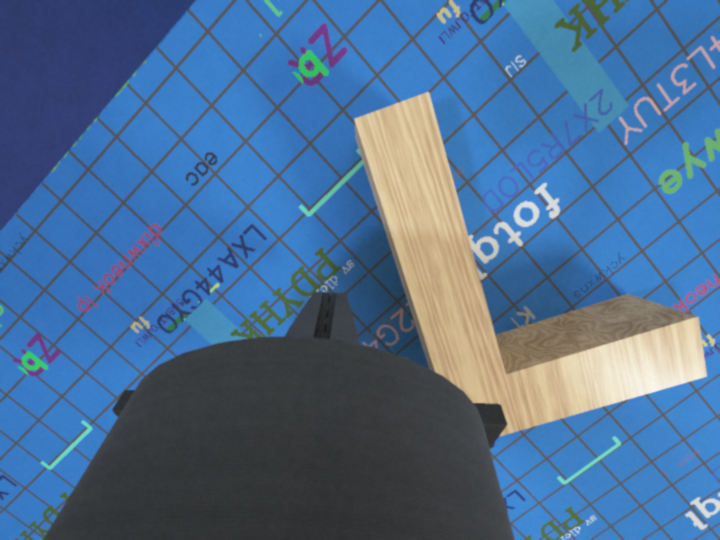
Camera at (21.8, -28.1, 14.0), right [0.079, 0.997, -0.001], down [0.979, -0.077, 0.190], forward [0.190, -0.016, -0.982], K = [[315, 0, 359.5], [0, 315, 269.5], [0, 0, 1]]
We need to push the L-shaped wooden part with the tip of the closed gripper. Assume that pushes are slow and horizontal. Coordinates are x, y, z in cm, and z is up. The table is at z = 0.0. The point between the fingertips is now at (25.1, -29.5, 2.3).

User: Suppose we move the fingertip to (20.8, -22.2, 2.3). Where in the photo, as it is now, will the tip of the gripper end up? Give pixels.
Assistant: (522, 165)

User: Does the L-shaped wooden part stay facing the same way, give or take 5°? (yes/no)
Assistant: no

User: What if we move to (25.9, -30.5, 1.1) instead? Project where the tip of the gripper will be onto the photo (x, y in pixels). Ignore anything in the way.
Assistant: (309, 310)
